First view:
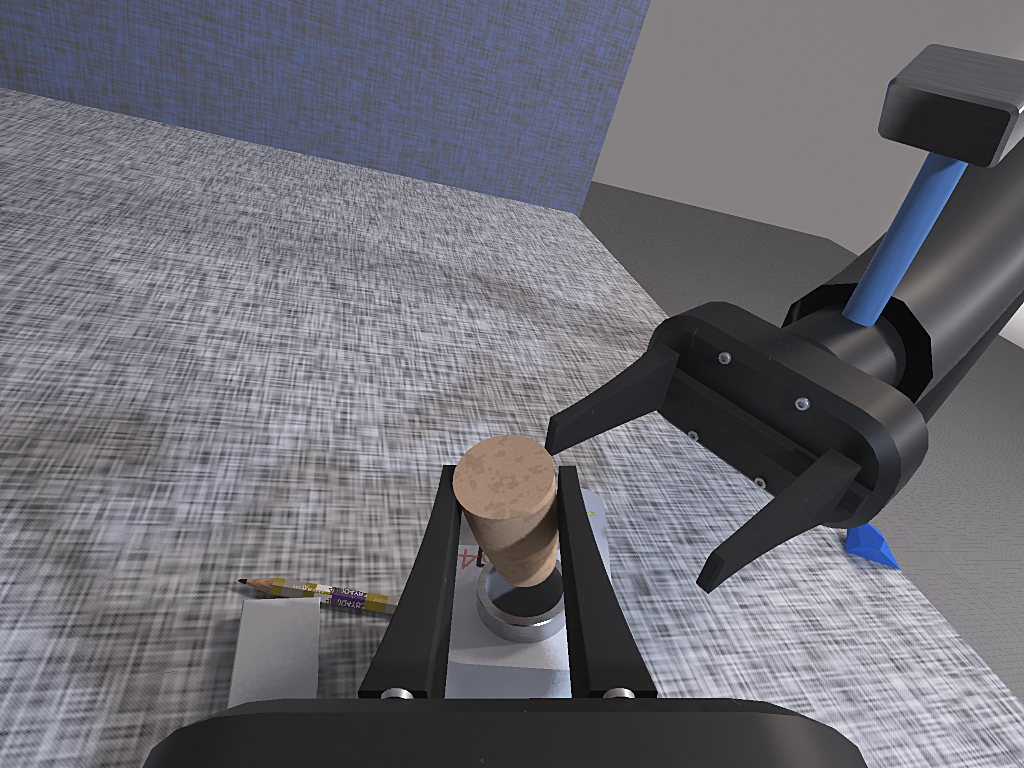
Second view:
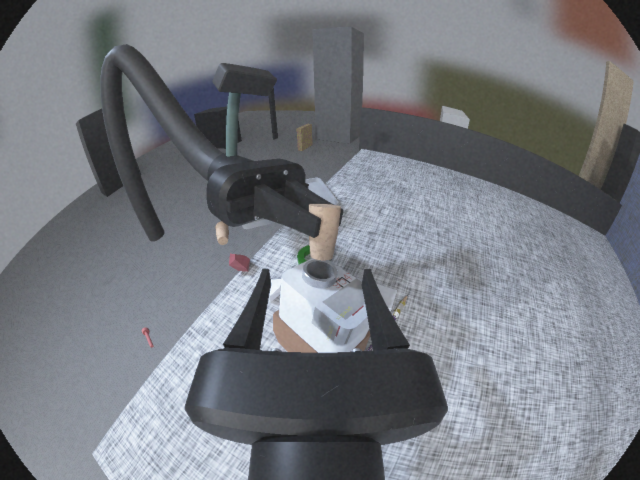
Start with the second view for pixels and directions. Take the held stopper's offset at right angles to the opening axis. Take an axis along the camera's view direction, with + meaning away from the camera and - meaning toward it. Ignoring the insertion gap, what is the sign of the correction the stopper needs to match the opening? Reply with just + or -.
-

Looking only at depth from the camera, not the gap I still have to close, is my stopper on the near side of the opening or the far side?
It's on the far side.

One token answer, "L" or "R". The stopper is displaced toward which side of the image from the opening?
L

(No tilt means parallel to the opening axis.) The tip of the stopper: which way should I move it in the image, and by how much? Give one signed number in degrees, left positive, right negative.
7°

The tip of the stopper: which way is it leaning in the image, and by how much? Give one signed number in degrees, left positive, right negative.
-7°

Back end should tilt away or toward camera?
toward

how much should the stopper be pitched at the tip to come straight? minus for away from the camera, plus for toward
-15°

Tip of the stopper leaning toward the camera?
Yes
